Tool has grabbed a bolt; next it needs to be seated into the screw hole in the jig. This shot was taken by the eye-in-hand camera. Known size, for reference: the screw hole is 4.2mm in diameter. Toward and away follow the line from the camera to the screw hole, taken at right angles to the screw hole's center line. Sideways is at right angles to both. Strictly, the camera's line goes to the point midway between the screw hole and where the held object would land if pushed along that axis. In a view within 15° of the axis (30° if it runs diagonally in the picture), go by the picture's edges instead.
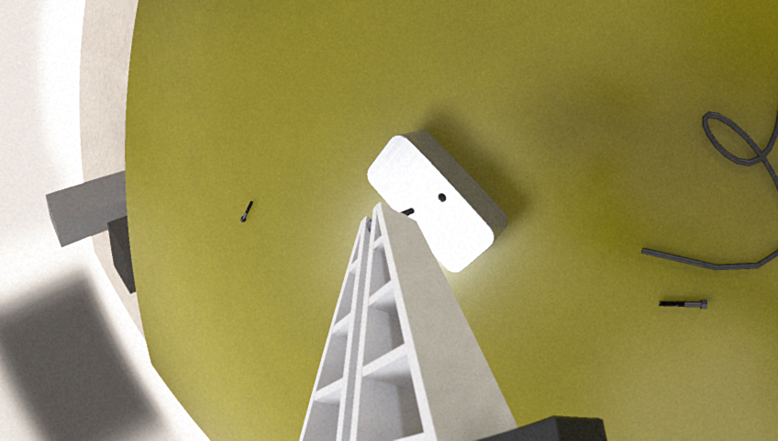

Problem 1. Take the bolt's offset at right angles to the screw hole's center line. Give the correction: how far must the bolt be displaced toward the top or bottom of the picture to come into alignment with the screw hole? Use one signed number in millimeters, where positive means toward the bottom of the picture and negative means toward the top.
+1.7 mm
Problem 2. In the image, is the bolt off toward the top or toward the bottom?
Top
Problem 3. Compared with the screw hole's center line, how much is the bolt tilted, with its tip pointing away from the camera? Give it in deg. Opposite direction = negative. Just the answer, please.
-2
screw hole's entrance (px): (441, 197)
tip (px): (412, 210)
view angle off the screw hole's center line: 29°
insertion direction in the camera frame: [0.54, -0.30, 0.79]
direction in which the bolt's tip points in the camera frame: [0.60, -0.25, 0.76]
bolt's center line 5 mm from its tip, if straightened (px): (406, 214)
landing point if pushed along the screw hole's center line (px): (439, 194)
